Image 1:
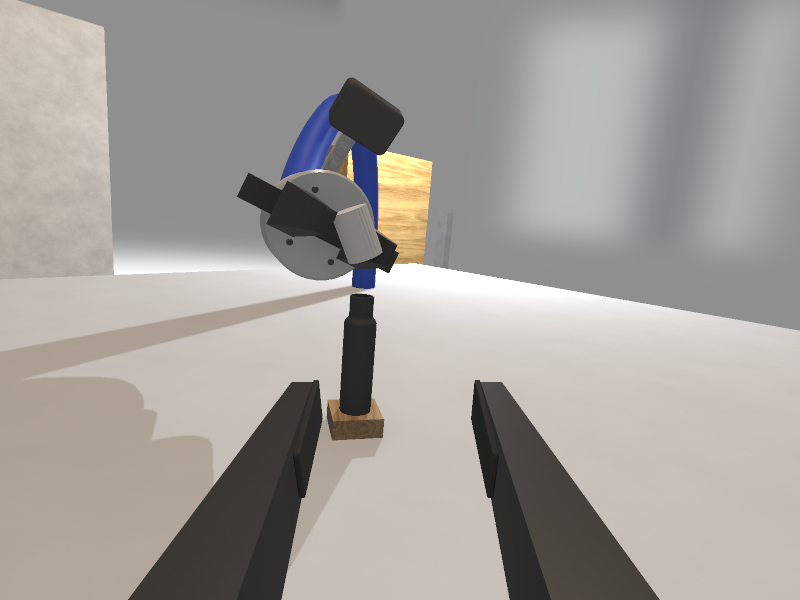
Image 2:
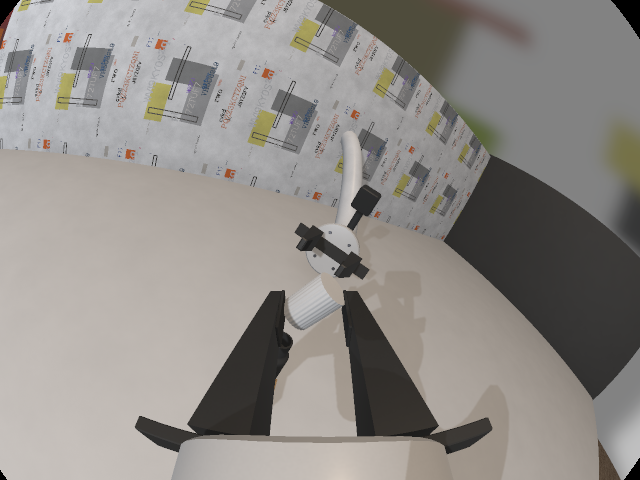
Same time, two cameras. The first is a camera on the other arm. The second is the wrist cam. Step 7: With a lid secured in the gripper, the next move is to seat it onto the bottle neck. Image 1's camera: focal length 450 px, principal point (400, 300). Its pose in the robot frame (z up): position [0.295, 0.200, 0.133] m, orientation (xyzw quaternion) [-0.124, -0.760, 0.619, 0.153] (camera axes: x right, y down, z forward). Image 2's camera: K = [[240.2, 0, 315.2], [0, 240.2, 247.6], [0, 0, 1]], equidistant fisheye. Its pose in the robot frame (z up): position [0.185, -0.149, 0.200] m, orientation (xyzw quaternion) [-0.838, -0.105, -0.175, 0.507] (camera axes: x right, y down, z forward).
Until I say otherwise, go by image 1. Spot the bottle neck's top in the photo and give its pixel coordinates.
(362, 295)
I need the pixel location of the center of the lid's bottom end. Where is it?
(365, 257)
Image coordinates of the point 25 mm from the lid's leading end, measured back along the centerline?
(350, 215)
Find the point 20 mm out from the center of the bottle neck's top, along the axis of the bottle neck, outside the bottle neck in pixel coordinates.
(364, 262)
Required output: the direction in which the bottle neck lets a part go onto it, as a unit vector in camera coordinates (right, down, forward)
[-0.08, 0.98, 0.19]
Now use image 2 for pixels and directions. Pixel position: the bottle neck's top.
(282, 339)
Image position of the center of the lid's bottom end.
(295, 314)
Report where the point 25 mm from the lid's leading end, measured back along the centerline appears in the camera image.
(328, 291)
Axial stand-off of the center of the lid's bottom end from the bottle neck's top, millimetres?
23.2 mm
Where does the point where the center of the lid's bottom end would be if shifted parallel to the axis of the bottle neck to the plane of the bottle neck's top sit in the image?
(282, 337)
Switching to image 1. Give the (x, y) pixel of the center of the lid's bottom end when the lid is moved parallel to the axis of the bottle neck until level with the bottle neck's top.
(363, 296)
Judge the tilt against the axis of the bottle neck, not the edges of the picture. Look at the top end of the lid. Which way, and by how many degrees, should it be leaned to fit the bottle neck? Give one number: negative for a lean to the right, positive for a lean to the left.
-23°
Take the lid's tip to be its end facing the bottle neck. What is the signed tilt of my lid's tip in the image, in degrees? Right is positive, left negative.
23°
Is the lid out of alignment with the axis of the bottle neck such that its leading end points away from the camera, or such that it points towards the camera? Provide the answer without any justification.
away
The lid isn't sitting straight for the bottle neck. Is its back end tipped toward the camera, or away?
Toward
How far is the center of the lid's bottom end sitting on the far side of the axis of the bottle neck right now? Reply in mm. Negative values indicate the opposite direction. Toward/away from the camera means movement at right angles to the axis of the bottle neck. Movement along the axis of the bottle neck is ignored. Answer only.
-1.3
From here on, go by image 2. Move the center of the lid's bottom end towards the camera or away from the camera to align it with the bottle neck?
towards
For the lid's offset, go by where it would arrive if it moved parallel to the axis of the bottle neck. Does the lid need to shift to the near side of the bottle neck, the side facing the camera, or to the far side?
near
